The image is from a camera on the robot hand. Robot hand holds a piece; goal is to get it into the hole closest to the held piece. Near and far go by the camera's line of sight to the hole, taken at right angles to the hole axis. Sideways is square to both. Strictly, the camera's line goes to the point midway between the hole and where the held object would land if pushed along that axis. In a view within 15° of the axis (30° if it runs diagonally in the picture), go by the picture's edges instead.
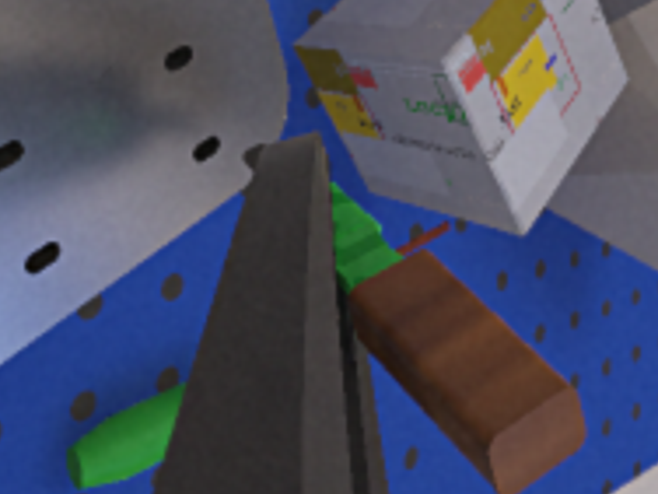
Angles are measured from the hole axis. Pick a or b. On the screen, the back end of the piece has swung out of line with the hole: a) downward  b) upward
a
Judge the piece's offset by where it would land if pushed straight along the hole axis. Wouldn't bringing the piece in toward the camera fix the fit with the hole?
Yes
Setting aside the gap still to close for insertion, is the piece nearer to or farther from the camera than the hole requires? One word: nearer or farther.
farther
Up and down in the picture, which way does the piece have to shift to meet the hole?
Down
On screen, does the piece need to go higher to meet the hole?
No
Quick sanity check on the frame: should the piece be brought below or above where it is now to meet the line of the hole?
Below
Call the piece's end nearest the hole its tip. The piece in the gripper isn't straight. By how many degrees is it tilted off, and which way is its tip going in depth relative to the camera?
13°, tip away from the camera
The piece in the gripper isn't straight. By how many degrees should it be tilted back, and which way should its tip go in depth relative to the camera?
13°, tip toward the camera
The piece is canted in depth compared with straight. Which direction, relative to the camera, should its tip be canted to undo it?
Toward the camera
